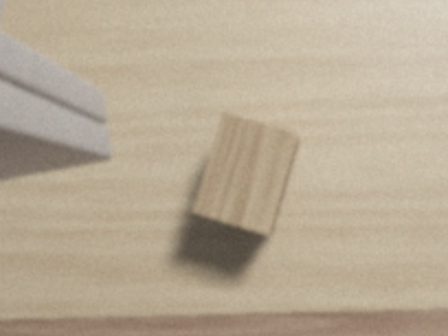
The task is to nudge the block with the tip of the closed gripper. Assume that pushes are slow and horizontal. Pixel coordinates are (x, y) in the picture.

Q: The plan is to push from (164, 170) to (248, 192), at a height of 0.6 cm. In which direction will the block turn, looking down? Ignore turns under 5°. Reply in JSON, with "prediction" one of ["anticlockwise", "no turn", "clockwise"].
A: {"prediction": "anticlockwise"}
